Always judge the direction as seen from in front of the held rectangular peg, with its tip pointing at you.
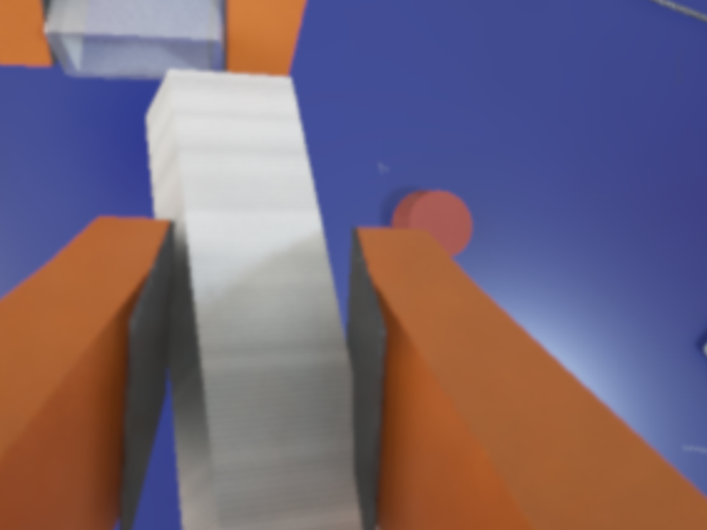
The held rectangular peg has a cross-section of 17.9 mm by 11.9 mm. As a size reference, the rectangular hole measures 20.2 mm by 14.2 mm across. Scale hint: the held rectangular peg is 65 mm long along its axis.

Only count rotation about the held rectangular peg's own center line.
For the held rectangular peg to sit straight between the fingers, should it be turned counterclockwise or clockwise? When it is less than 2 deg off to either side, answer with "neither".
Clockwise
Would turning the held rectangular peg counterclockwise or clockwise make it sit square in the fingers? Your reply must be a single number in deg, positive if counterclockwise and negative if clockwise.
-19
